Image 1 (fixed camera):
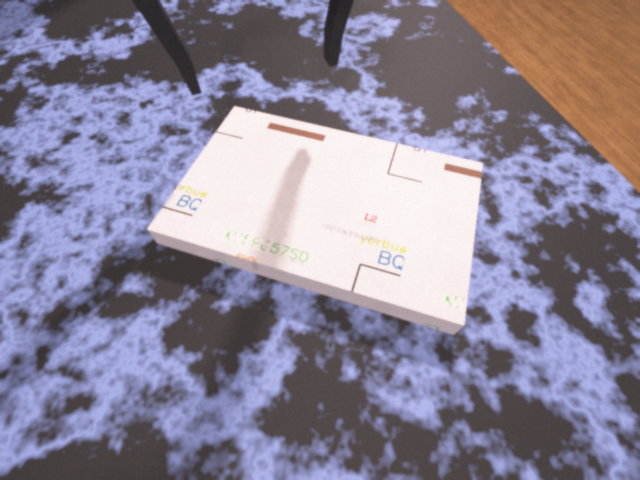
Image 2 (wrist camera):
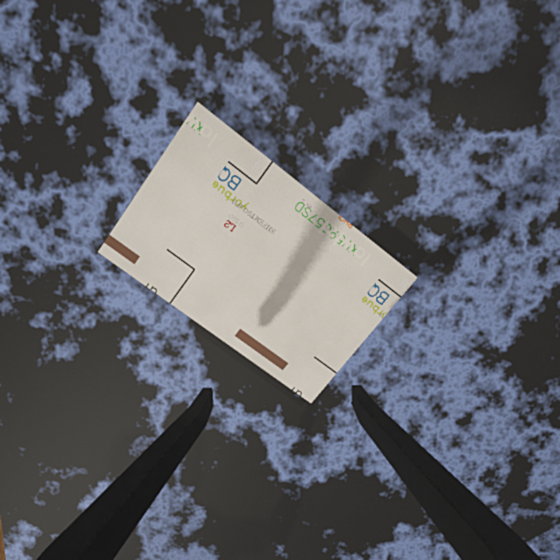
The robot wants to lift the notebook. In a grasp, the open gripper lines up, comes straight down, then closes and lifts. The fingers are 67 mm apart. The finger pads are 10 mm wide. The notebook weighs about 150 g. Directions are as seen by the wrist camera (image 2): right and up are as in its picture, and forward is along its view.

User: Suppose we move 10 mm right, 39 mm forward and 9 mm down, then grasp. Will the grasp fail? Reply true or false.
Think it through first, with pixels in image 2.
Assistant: Open fingertips: [243, 388] and [353, 386]
Their height above the table: 8 mm
Way in: clear.
The fingers overlap it by 5 mm from their tips.
They meet a corner or a slope.
That's too steep for friction to hold.
Answer: true
